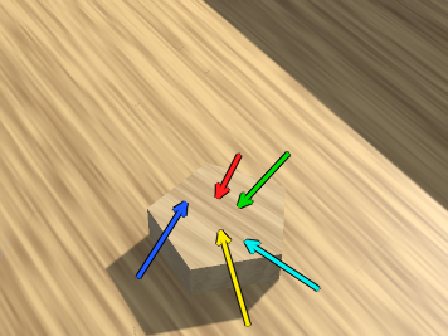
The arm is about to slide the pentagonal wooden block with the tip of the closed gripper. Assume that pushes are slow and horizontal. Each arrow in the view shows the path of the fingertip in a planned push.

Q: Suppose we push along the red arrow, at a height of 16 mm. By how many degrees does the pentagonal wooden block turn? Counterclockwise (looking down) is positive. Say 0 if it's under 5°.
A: 8
